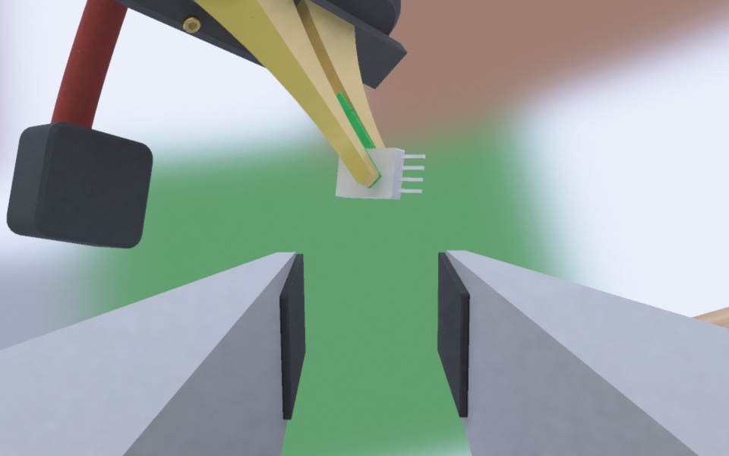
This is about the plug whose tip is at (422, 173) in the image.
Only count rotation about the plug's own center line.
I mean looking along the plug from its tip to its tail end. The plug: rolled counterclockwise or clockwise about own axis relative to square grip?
counterclockwise
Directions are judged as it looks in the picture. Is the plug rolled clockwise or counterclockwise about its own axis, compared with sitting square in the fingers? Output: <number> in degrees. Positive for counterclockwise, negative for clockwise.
5
